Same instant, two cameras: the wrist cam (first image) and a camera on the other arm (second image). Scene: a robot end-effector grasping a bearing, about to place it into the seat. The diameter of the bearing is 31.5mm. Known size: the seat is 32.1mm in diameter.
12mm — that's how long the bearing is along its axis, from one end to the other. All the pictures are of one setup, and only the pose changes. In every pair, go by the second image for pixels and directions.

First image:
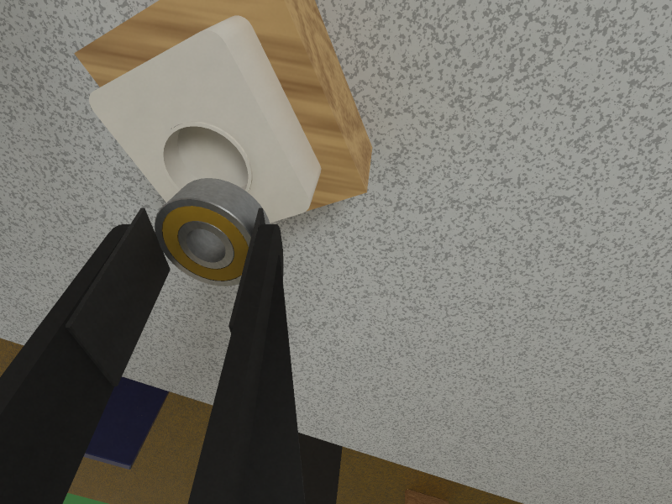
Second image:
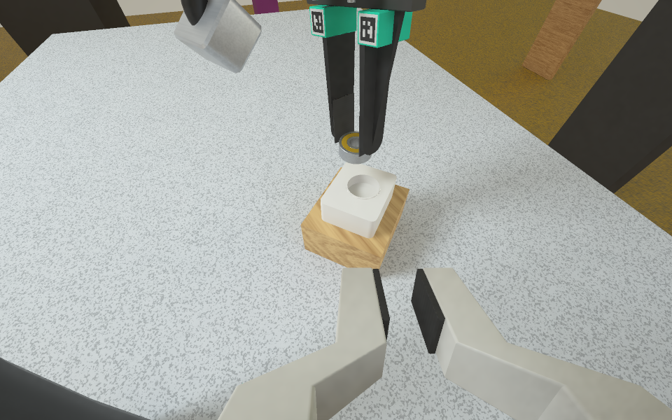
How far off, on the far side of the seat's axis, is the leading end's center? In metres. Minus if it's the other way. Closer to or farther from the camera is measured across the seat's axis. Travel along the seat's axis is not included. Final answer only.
+0.013
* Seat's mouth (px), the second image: (363, 185)
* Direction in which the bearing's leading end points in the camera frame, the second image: [-0.01, 0.57, 0.82]

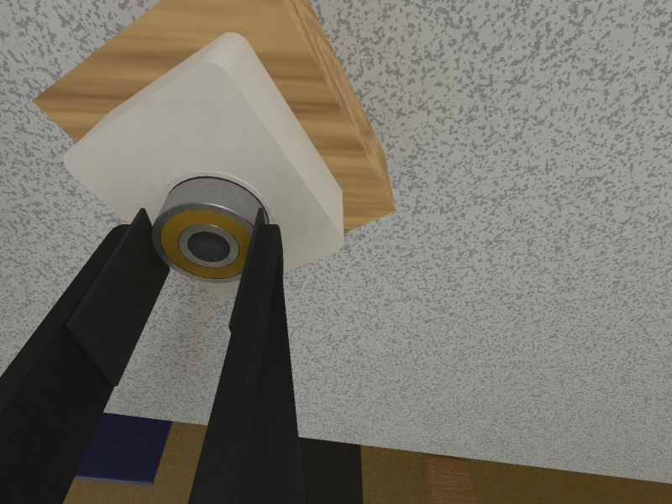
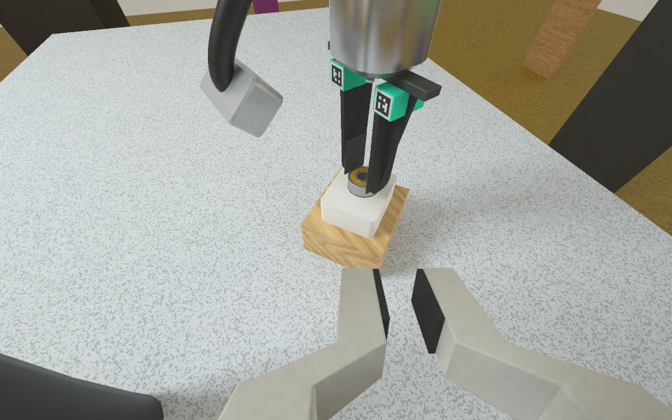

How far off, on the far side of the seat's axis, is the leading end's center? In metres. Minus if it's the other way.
0.000
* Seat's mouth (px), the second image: (363, 185)
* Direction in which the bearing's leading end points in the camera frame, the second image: [0.02, 0.66, 0.75]

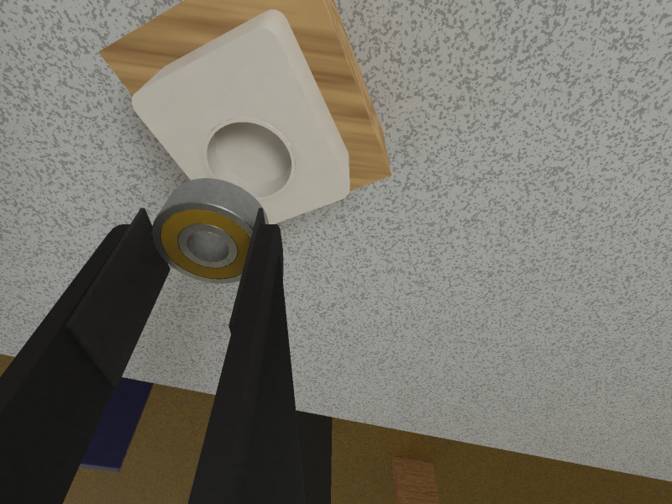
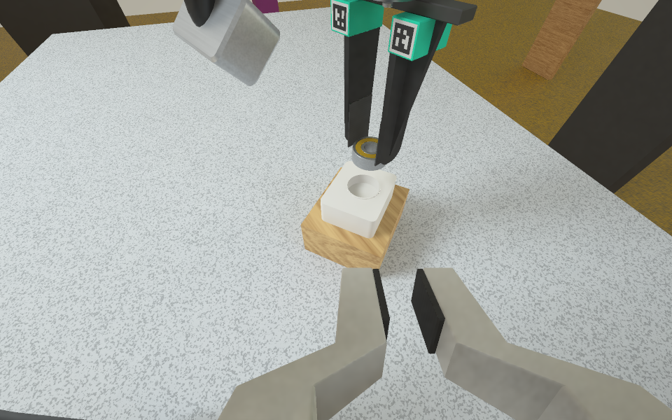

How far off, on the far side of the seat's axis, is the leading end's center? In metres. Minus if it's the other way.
-0.002
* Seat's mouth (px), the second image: (363, 185)
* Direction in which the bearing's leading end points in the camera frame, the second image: [-0.01, 0.62, 0.79]

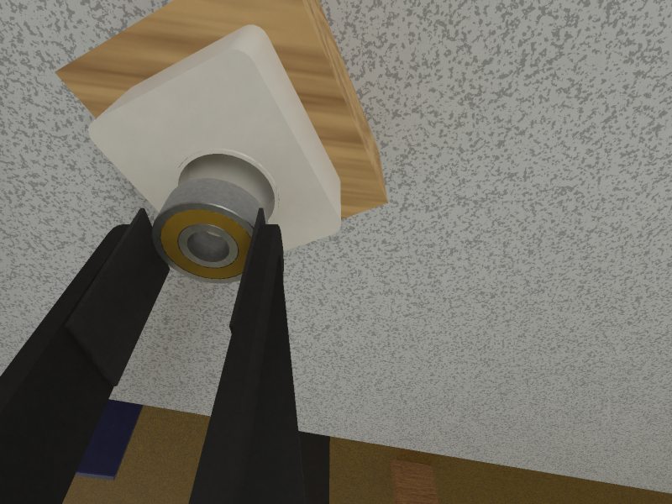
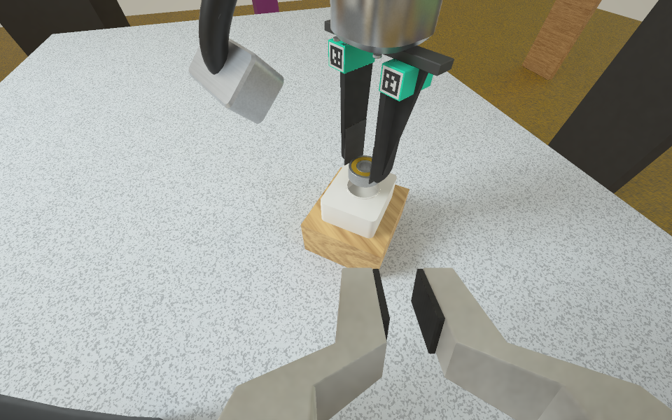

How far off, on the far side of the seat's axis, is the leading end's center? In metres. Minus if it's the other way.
0.000
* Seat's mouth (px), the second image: (363, 185)
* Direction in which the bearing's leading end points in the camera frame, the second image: [0.01, 0.63, 0.77]
